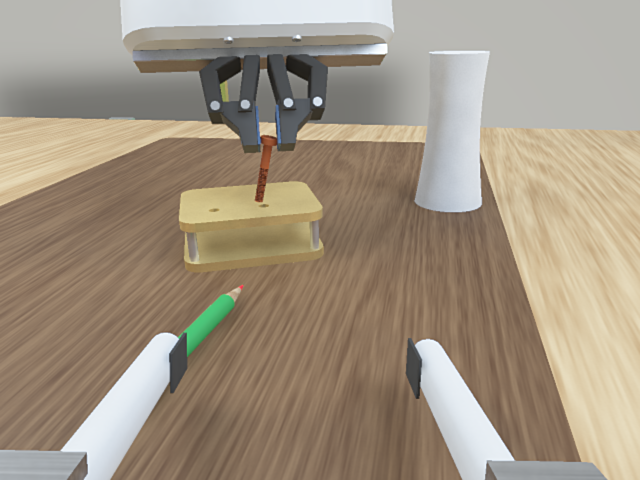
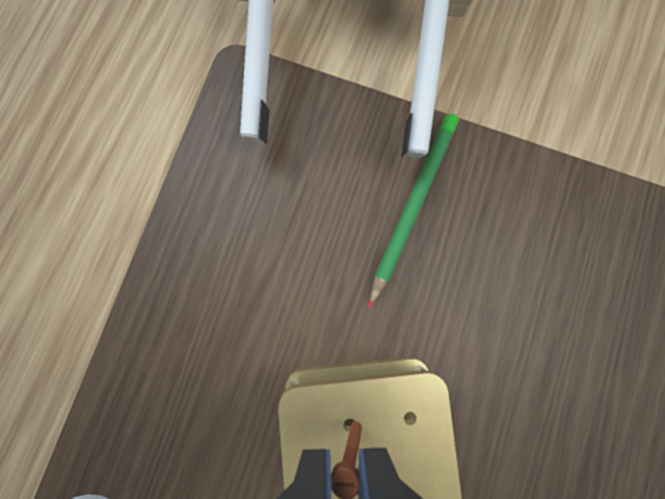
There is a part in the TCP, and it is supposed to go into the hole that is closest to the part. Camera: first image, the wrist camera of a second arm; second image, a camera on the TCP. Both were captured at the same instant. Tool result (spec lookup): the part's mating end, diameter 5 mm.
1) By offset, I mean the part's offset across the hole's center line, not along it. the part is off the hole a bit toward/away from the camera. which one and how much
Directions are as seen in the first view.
toward, 1 mm

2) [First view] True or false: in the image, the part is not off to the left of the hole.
False

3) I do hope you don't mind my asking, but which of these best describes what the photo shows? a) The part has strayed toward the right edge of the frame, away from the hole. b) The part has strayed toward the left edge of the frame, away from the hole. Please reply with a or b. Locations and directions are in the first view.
b

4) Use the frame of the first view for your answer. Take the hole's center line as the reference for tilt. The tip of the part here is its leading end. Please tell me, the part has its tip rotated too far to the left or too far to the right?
Too far to the left.

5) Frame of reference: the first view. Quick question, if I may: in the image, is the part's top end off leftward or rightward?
It is off 12.6° rightward.

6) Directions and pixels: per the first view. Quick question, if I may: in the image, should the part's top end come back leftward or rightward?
It should come back 12.6° leftward.
